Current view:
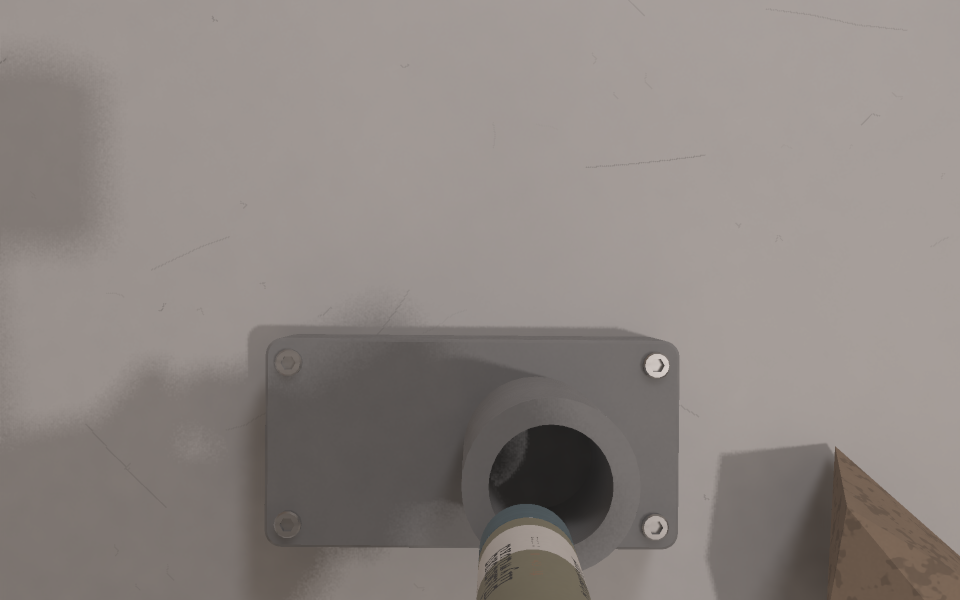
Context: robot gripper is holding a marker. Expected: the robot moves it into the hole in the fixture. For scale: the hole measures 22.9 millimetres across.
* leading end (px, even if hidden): (526, 549)
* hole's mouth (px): (551, 487)
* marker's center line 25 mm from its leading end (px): (530, 587)
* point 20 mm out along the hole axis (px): (559, 509)
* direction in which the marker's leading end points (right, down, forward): [0.02, 0.00, 1.00]
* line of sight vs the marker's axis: 13.2°
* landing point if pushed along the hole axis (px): (524, 539)
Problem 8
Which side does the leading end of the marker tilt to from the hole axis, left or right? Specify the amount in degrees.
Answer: right, 1.2°
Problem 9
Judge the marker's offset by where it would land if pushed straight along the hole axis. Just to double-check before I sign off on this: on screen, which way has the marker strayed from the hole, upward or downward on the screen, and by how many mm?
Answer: Downward, 9.6 mm
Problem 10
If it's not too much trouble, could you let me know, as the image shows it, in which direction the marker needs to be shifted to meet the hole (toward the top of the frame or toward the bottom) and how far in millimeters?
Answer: Toward the top of the frame, 9.6 mm
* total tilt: 1.3°
